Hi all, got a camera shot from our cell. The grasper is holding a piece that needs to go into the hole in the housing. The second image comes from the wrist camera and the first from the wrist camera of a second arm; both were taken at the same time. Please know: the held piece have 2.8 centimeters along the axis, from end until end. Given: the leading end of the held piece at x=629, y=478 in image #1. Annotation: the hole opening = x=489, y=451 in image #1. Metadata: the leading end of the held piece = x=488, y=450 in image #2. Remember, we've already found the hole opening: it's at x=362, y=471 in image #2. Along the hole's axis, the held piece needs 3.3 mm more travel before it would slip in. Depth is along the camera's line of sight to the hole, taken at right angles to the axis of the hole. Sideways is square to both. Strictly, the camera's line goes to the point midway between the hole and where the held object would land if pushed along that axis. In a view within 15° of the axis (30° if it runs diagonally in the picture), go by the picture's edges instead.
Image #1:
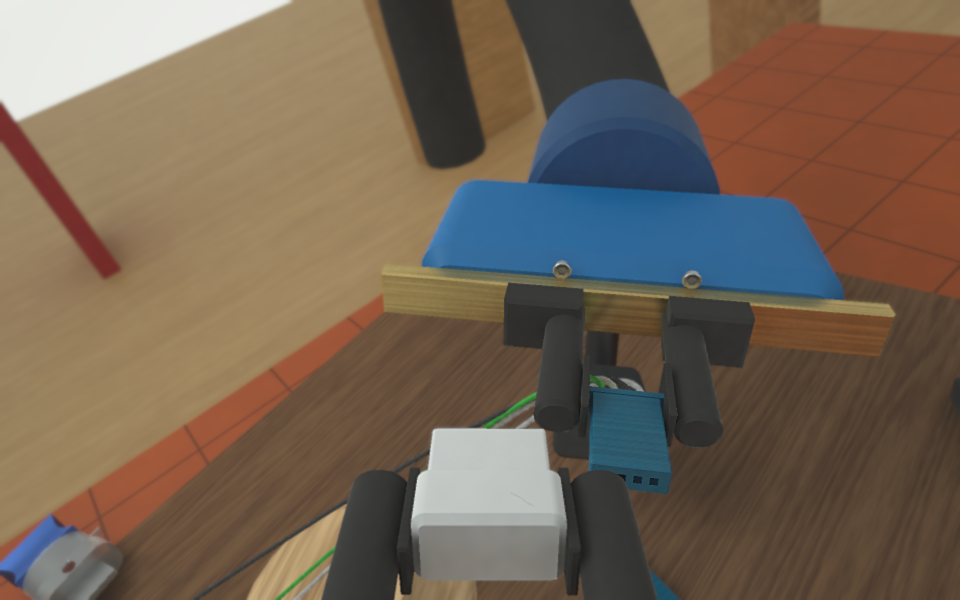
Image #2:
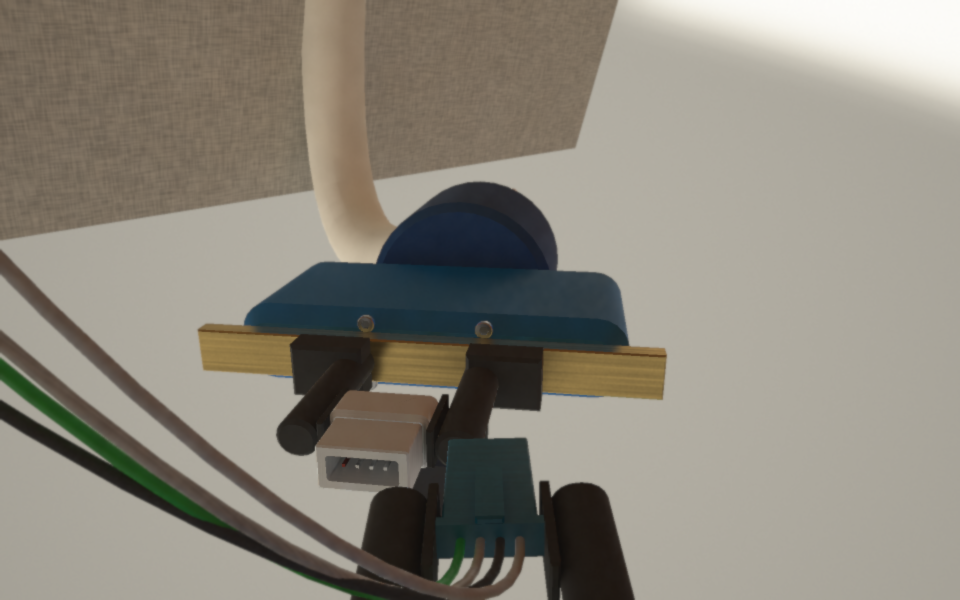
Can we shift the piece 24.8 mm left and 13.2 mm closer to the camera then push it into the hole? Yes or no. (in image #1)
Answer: No. Tilt the piece's tail end 7.9 deg left and 3.1 deg closer to the camera, pivoting on its tip. Then make that move, and guide it straight in.
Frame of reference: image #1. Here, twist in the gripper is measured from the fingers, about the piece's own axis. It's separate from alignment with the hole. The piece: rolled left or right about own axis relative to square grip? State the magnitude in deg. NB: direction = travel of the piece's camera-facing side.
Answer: 0.0 deg
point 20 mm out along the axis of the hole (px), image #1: x=489, y=389
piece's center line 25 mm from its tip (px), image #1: x=624, y=407
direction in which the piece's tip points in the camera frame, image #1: [-0.16, 0.40, -0.90]
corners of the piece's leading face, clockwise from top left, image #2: x=448, y=438, x=527, y=436, x=527, y=462, x=449, y=464
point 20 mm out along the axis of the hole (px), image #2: x=327, y=532
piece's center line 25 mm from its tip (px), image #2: x=490, y=530
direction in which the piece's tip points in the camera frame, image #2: [0.00, -0.29, 0.96]
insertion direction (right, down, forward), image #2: [0.15, -0.31, 0.94]
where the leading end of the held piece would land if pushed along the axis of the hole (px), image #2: x=490, y=441
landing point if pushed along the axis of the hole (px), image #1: x=633, y=491
